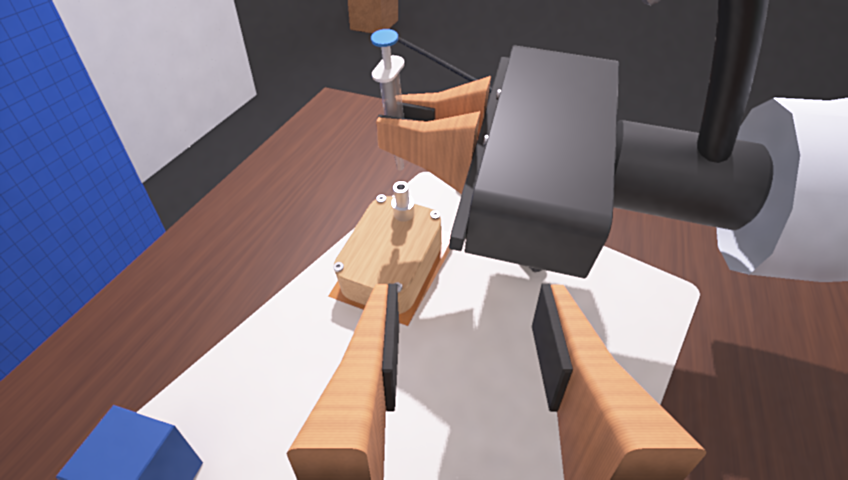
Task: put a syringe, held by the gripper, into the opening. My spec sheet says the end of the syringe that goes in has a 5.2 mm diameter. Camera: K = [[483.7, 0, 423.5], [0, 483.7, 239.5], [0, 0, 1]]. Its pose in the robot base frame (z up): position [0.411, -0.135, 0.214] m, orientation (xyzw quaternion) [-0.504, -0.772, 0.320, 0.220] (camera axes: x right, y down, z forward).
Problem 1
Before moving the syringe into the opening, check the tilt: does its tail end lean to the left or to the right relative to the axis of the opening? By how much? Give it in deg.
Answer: 0°

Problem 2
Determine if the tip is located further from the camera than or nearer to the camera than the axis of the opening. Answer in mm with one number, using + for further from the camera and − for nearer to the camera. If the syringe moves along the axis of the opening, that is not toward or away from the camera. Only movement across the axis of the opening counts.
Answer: 3.5

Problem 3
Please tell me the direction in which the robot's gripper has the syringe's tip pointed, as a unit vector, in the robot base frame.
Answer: [-0.16, 0.00, -0.99]

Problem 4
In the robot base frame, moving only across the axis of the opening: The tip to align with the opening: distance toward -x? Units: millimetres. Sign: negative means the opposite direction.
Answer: -3.5

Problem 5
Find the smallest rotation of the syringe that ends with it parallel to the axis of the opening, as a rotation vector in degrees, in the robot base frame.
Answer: [0, 0, 0]

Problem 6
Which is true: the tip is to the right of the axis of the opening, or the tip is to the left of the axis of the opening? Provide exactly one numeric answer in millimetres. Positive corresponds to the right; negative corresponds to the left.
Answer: 1.0

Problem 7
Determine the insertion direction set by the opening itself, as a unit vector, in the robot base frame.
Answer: [-0.16, 0.00, -0.99]

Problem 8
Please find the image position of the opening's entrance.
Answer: (400, 186)

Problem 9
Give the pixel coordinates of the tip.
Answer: (400, 167)

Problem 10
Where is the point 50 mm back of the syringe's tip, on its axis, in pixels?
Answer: (391, 92)

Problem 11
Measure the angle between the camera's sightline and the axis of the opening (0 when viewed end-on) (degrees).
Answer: 44°

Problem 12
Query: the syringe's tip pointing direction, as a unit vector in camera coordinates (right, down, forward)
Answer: [0.05, 0.60, 0.80]

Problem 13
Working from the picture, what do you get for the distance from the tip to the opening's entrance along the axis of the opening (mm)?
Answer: 11.7 mm

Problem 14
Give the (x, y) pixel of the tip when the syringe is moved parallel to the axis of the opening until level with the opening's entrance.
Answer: (402, 182)

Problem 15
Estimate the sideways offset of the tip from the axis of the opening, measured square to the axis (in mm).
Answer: 3.7 mm
